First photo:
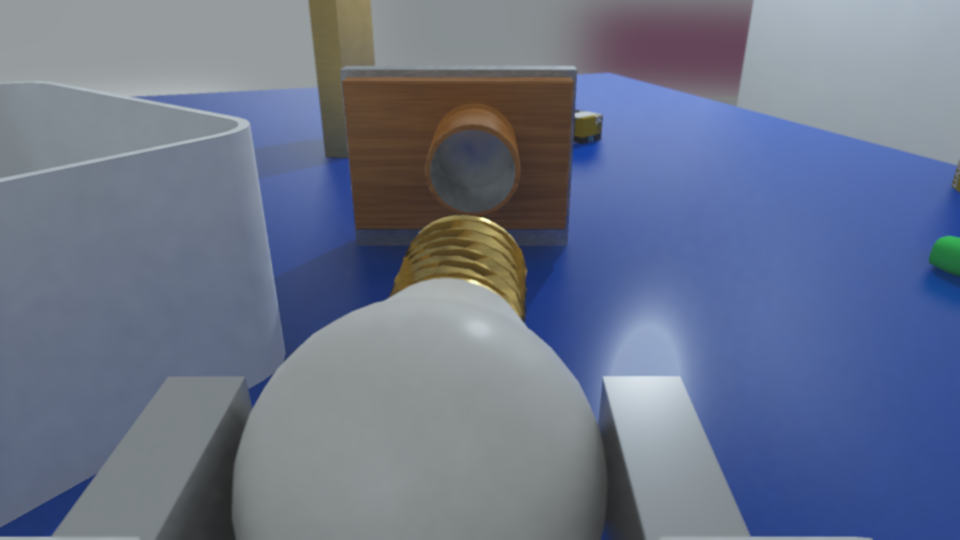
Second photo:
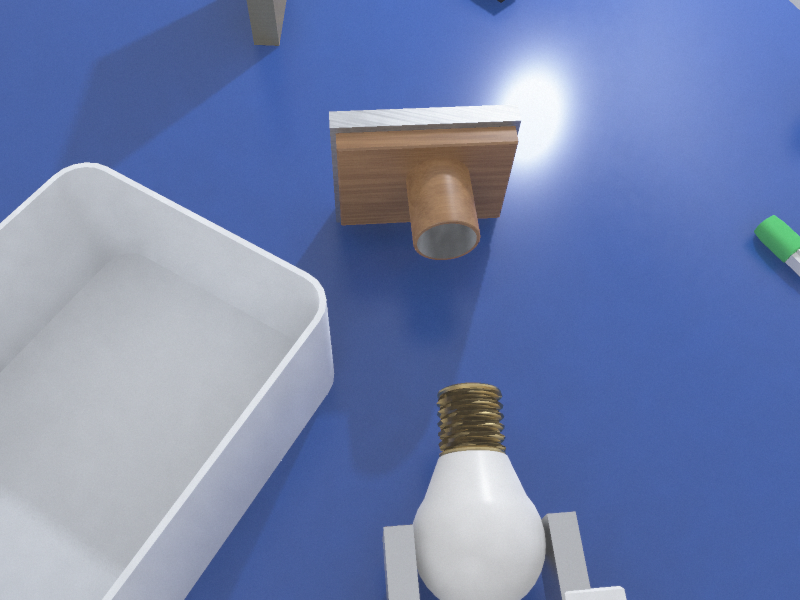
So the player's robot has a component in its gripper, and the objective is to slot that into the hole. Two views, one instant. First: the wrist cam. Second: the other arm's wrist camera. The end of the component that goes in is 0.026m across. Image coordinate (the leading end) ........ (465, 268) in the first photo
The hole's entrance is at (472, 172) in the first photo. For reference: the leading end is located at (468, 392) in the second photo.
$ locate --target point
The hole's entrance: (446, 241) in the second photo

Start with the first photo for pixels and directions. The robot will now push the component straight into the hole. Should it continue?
No. Swing the component's tail end 3° right and 6° toward the camera, pivoting on its leading end. Then push it straight in.
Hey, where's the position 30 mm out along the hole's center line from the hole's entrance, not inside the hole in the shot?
(470, 203)
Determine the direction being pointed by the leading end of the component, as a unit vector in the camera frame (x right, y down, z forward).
[0.07, -0.50, 0.86]
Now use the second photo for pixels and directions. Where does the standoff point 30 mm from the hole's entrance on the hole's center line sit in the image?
(455, 299)
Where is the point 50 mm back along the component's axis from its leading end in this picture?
(476, 524)
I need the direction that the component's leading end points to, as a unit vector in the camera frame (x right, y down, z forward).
[-0.02, -0.90, 0.43]
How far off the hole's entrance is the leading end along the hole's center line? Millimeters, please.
72.1 mm
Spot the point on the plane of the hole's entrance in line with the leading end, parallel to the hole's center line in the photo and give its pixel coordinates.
(446, 241)
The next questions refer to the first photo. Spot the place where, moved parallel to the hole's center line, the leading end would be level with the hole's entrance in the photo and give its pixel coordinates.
(472, 172)
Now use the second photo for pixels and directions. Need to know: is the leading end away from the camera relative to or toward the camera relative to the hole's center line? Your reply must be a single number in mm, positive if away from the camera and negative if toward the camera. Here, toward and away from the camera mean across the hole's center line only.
-0.1
